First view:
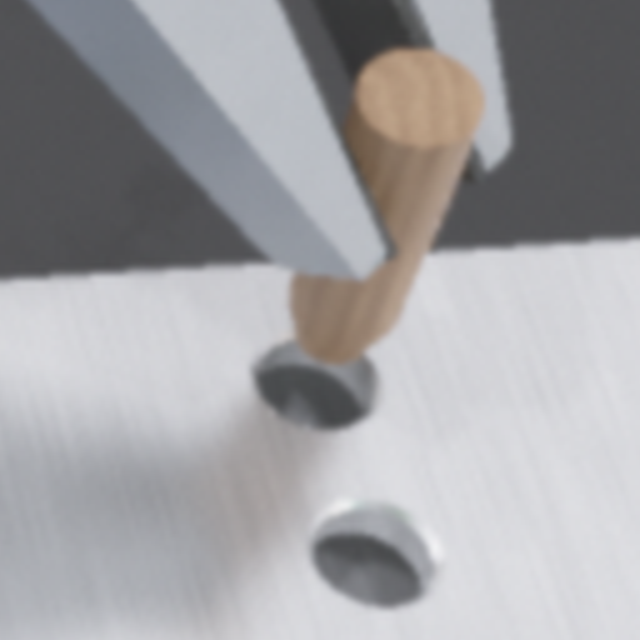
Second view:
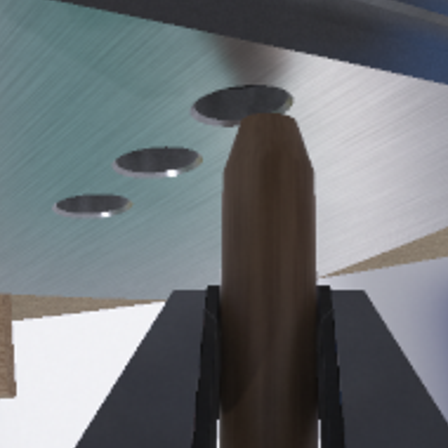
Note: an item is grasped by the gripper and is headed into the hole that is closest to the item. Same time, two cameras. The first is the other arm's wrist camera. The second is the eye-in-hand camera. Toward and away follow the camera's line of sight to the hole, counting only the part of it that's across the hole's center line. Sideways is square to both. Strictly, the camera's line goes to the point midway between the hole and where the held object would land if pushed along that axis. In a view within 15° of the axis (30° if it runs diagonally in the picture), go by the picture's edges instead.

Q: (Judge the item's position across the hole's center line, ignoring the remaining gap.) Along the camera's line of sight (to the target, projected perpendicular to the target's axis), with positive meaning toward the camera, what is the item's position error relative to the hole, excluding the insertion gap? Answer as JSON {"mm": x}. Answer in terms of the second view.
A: {"mm": 1}

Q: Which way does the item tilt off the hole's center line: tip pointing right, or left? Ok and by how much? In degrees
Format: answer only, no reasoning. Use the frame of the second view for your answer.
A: 7 degrees right

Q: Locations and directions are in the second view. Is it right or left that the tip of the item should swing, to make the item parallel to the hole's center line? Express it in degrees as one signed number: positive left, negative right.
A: 7
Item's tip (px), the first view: [331, 336]
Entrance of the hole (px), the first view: [316, 380]
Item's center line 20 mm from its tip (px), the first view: [376, 216]
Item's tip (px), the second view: [268, 123]
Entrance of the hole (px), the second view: [242, 106]
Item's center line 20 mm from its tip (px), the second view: [268, 297]
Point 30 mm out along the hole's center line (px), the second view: [274, 365]
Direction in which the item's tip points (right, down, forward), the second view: [0.00, -0.93, 0.38]
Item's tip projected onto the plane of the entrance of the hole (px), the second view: [265, 99]
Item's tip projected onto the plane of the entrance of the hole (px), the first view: [322, 355]
